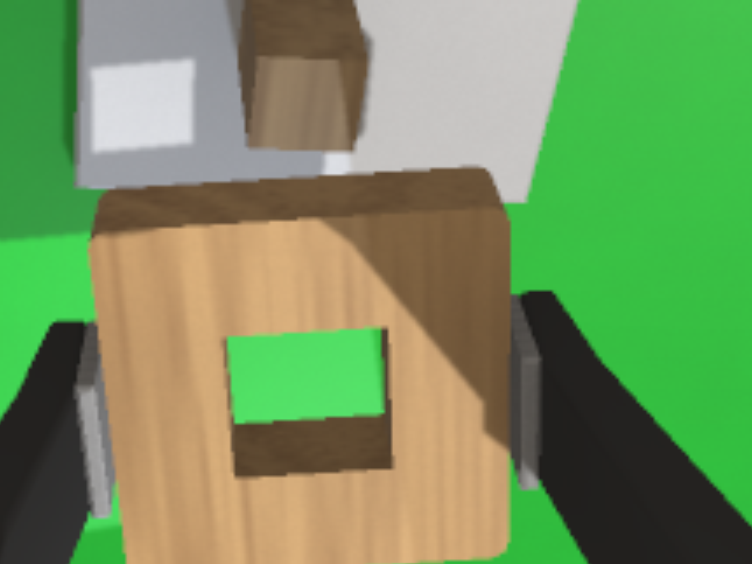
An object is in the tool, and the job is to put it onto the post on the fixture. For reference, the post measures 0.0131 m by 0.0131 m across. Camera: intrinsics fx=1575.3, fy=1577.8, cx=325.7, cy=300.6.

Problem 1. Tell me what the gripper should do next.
Swing the object's rear end 16 degrees away from the camera, pivoting on its leading end. Turn it 9 degrees clockwise, as seen from its rear end. Shift the object 4.6 mm right and 17.0 mm toward the camera. Then slide it straight on.
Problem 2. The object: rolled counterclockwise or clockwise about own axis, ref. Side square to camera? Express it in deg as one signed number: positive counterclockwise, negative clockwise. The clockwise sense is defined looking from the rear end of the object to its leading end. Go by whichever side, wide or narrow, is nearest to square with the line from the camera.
-1
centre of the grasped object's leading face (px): (305, 352)
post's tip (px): (307, 105)
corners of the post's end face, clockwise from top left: (257, 56), (369, 61), (353, 152), (247, 148)
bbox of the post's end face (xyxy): [247, 56, 369, 152]
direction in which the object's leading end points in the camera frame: [-0.05, -0.44, 0.90]
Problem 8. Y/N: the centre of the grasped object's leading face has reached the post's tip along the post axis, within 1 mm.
no
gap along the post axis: 24.3 mm
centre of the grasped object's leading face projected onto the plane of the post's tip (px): (286, 221)
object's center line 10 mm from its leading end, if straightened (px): (314, 414)
